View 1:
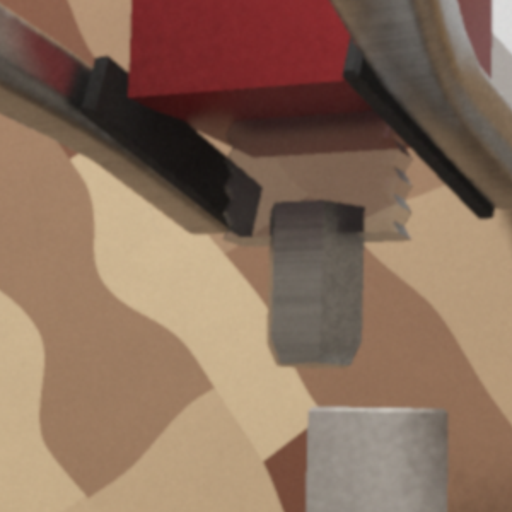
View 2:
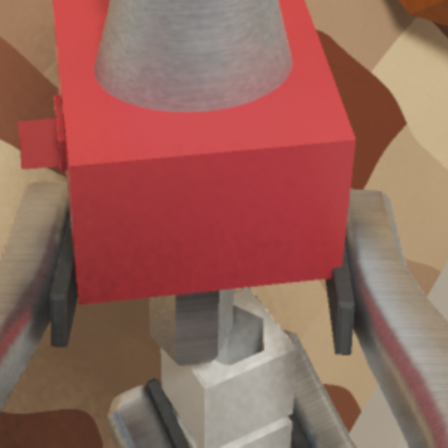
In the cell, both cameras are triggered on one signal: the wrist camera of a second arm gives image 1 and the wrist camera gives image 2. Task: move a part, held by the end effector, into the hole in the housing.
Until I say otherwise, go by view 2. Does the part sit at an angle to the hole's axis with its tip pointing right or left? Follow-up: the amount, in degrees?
1 deg left
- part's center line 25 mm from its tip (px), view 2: (192,192)
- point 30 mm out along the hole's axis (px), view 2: (231,156)
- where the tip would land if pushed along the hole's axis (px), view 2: (191,364)
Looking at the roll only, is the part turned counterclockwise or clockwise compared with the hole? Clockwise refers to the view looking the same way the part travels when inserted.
clockwise
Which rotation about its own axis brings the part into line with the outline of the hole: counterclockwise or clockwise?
counterclockwise
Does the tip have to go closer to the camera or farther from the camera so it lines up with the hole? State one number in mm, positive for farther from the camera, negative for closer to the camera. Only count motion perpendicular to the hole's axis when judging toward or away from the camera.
5
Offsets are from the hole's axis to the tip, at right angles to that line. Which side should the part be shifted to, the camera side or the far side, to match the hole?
The far side, 5 mm.
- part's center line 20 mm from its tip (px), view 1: (318,162)
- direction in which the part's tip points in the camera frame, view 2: [-0.01, 0.79, 0.61]
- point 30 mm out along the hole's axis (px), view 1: (382,110)
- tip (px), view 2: (191,342)
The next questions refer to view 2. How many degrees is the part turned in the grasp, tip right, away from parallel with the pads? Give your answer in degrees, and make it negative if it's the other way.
0
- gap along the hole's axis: 4 mm
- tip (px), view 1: (313,365)
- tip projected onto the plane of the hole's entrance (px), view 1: (312,408)
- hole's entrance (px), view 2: (227,333)
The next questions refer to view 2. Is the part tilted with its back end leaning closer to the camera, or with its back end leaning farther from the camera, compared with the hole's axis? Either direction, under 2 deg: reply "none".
none
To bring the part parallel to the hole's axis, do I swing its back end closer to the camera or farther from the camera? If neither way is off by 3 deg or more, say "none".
none
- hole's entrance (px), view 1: (378,410)
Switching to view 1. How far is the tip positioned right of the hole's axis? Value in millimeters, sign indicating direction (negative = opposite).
-6
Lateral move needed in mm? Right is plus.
6 mm
